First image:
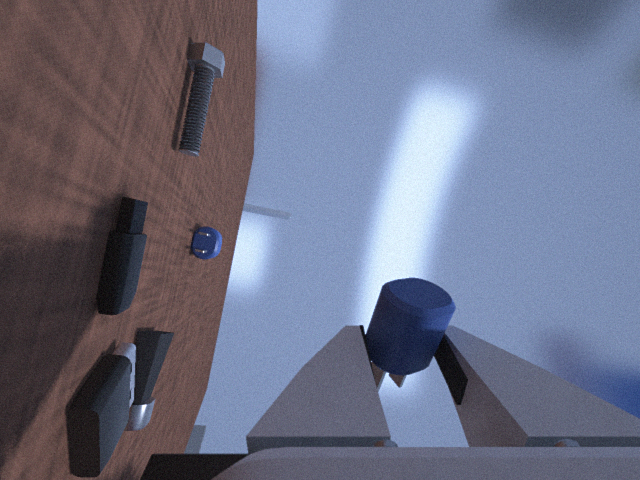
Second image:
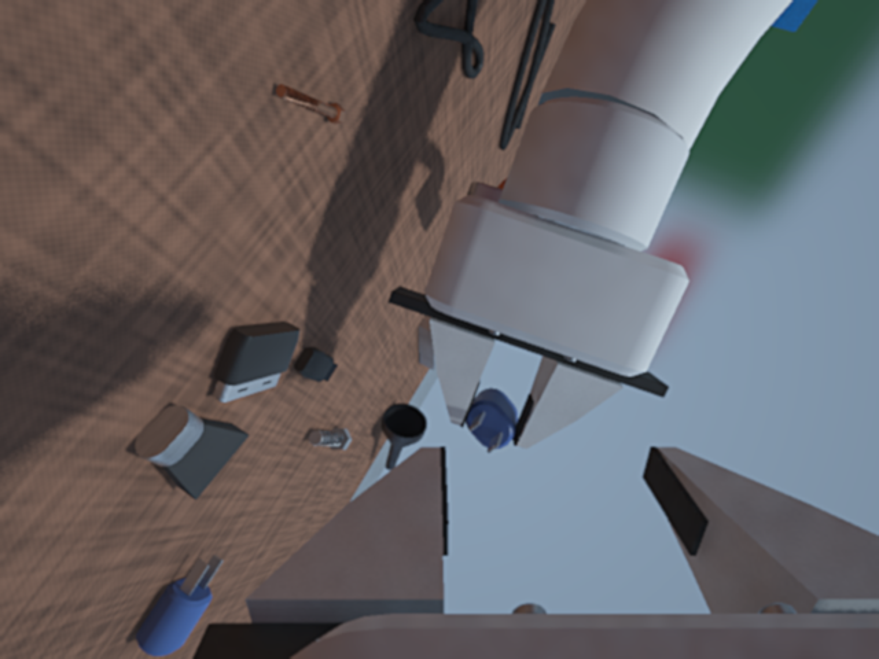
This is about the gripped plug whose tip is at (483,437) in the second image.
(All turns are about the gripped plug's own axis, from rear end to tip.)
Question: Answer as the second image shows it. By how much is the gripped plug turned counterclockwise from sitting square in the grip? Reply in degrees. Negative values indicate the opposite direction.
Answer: -29
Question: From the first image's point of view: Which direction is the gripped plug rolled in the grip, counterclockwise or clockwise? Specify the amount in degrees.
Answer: counterclockwise, 29°
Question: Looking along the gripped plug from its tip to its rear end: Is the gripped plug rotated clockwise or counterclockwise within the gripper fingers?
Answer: clockwise
